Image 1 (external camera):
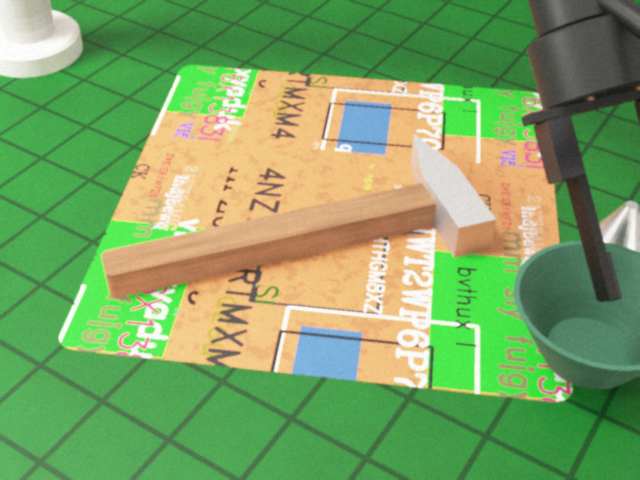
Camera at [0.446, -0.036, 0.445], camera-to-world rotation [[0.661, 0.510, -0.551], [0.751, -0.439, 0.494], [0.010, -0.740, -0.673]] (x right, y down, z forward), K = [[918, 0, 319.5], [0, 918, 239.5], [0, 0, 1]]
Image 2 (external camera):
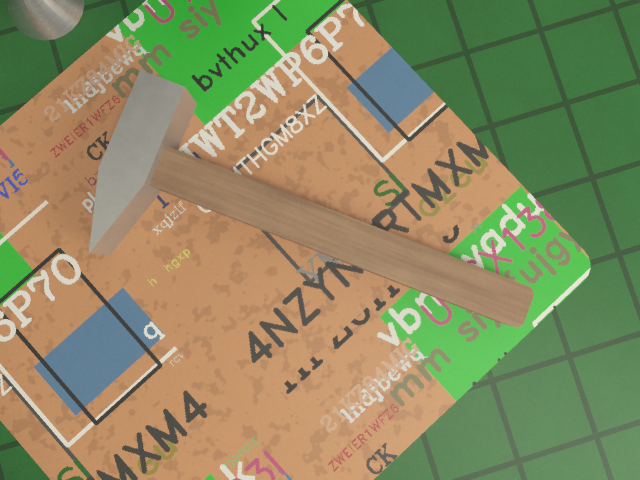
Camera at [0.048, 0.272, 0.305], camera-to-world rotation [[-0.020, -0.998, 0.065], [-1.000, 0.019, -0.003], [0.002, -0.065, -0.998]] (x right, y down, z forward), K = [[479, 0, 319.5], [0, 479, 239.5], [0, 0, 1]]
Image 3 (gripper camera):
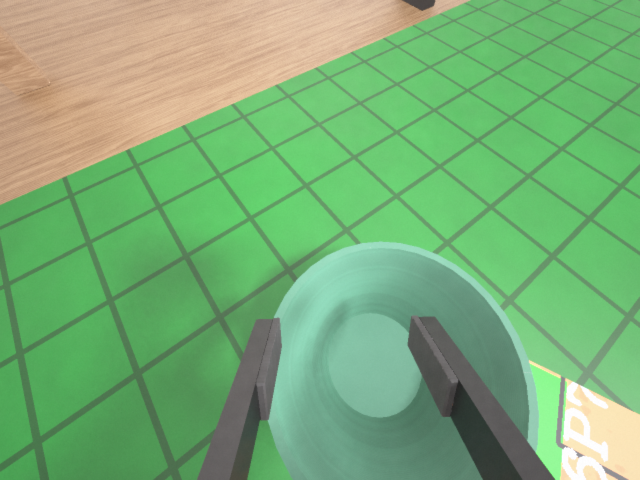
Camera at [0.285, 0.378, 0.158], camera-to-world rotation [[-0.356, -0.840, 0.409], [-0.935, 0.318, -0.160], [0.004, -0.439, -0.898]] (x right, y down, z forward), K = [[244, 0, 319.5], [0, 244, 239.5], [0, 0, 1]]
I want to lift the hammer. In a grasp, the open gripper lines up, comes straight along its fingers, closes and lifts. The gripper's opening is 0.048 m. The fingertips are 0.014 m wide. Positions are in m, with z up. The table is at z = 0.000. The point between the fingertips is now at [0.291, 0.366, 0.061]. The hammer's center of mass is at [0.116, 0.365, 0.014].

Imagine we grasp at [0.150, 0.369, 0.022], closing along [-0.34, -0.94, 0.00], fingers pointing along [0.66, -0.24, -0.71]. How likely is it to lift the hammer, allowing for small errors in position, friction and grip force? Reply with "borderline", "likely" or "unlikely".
likely
